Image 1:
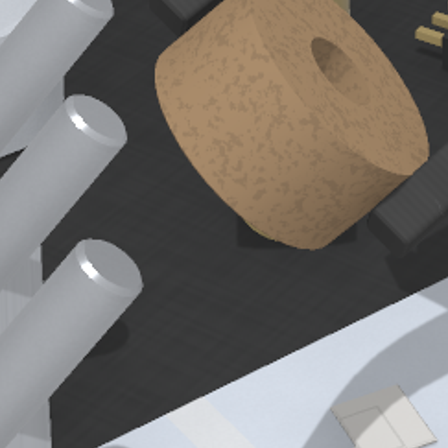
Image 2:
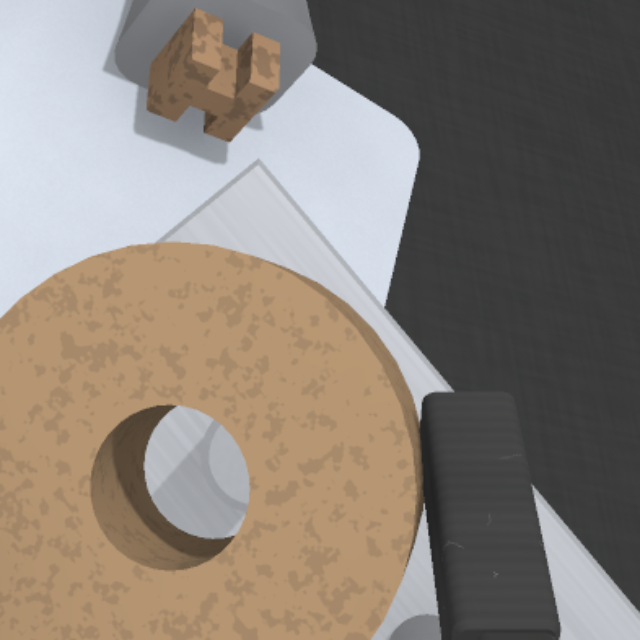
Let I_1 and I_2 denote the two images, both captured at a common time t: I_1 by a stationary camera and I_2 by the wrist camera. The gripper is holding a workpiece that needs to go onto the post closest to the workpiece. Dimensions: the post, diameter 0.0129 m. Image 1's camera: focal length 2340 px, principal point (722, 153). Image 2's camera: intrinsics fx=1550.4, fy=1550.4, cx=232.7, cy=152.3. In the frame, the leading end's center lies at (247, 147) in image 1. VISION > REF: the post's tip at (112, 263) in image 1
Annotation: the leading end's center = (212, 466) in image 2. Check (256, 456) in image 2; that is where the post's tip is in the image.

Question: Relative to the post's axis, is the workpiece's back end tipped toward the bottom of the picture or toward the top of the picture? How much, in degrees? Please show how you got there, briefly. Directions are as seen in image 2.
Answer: Leading end at (212, 466)
20 mm back along its center line: (170, 486)
If it were straight, that would be at (207, 476)
The difference has a component of 10.4 px toward the bottom of the picture
At about 12.45 px/mm, that's 10.4 / 12.45 = 0.8 mm
Its back end leans asin(0.8 / 20) = 2° that way, so its leading end points toward the top of the picture
So: Down, 2°
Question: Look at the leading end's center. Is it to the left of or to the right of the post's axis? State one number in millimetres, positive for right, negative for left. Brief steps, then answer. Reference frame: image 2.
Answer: Leading end at (212, 466), post at (256, 456)
Gap along the axis ≈ 32.0 mm
Pushed straight on, it lands at (218, 455)
Its miss has a component of 37.4 px left
Scale that way ≈ 8.69 px/mm
Offset = 37.4 / 8.69 = 4.3 mm
So: -4.3
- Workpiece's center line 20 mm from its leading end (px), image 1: (338, 73)
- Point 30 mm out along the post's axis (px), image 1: (221, 137)
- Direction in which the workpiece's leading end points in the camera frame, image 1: [-0.77, 0.58, 0.27]
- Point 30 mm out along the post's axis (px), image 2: (258, 466)
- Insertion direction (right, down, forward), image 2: [0.01, 0.16, 0.99]
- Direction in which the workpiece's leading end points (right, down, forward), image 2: [0.16, 0.12, 0.98]
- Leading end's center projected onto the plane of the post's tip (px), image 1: (130, 282)
